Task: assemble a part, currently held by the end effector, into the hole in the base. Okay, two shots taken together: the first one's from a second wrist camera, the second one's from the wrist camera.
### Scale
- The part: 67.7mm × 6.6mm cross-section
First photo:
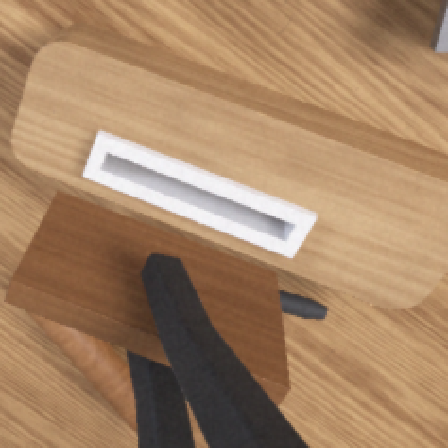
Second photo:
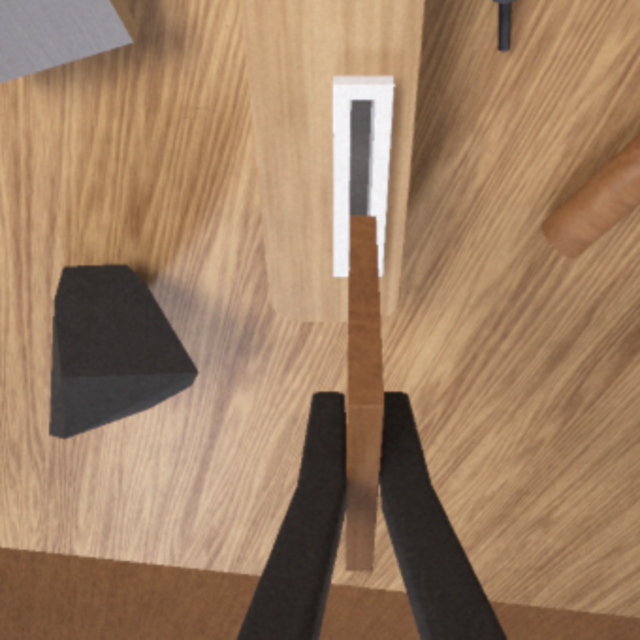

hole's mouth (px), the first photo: x=194, y=197
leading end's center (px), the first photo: x=161, y=239
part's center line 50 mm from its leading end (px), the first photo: x=144, y=335
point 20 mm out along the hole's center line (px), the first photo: x=189, y=222
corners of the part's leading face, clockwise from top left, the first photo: x=58, y=189, x=276, y=272, x=265, y=290, x=51, y=208
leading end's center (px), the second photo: x=360, y=309
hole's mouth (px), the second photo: x=360, y=192
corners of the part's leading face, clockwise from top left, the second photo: x=349, y=214, x=376, y=215, x=369, y=384, x=347, y=384
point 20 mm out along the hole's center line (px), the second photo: x=362, y=237
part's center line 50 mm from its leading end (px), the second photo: x=361, y=484
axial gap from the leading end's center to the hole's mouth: 40.4 mm
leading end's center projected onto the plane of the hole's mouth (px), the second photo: x=357, y=210
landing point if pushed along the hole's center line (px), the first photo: x=175, y=186

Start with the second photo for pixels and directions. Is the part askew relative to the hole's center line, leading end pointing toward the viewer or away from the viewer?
away

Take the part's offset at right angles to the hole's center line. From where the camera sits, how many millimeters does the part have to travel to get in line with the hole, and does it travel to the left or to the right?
1.3 mm, to the right

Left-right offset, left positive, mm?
1.3 mm

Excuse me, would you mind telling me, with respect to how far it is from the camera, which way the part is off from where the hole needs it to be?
Too far from the camera

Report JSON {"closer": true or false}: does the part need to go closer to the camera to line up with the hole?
{"closer": true}
